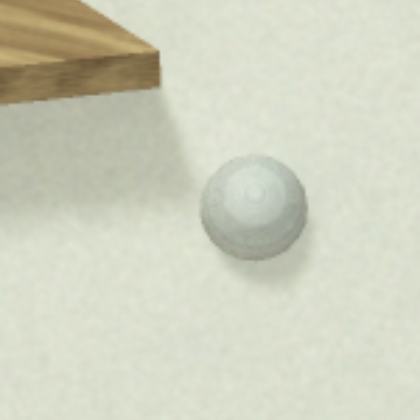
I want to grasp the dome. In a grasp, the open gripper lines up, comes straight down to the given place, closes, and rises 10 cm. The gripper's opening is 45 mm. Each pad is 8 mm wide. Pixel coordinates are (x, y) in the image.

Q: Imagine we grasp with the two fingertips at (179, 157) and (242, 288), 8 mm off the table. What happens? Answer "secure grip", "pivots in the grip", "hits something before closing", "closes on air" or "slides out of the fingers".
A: slides out of the fingers
